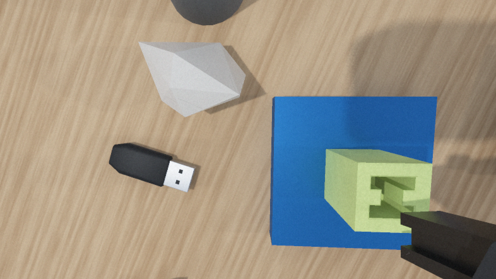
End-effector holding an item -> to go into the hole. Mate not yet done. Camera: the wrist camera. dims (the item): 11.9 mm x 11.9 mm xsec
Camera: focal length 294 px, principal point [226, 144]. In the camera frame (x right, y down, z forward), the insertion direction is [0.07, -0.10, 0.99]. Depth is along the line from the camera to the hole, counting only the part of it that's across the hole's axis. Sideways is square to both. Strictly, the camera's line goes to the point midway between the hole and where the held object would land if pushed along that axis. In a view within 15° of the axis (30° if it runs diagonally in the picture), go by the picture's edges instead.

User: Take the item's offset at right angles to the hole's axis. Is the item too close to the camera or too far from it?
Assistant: Too far
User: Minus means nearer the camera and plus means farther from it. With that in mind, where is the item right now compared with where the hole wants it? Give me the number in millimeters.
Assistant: +6.8 mm
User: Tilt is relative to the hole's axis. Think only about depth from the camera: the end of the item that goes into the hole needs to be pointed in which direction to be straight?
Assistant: Away from the camera
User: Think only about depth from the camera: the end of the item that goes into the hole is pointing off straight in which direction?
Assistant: Toward the camera
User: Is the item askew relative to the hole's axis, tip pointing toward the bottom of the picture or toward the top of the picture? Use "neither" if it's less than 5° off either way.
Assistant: down
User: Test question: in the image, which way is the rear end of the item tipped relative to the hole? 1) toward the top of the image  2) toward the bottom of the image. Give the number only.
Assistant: 1
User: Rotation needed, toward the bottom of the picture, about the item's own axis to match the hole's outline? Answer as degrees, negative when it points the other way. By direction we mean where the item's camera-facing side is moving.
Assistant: 0
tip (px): [420, 233]
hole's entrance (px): [392, 198]
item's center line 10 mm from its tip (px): [454, 246]
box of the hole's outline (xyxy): [369, 176, 416, 219]
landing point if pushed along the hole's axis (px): [403, 222]
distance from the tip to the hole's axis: 8.0 mm
